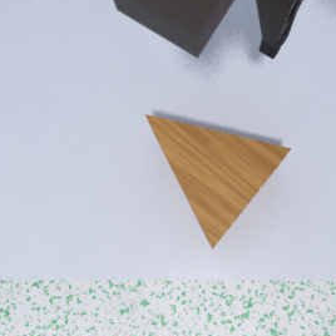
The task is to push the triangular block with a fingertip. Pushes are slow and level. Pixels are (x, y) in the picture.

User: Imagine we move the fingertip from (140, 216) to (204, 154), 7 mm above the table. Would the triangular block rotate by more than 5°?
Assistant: Yes.
